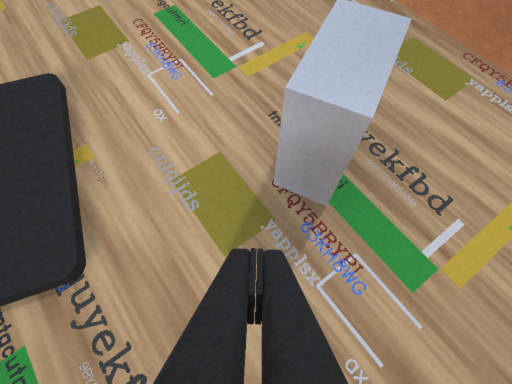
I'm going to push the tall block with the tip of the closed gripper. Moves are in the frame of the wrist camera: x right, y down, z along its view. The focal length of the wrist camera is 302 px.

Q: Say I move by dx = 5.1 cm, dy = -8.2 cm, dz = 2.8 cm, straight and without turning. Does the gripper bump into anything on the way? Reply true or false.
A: true

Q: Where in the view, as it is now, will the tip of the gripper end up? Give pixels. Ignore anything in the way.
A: (371, 61)

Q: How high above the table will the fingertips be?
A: 6.1 cm

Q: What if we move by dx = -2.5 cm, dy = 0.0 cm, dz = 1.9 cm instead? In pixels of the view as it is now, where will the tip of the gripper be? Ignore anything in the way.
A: (196, 250)

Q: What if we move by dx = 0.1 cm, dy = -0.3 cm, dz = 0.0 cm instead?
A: (259, 254)
